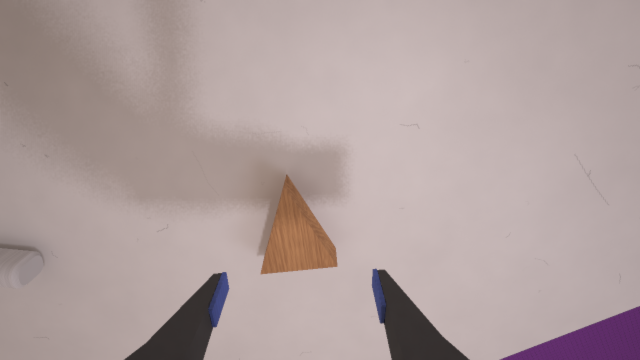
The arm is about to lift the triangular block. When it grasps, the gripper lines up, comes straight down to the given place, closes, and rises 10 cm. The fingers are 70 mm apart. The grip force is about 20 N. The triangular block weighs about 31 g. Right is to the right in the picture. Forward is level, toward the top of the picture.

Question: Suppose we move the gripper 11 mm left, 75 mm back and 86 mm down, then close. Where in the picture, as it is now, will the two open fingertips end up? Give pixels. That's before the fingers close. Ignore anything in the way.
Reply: [251, 278] and [336, 276]

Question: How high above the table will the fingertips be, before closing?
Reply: 15 mm

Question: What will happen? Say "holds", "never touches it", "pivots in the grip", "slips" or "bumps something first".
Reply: never touches it
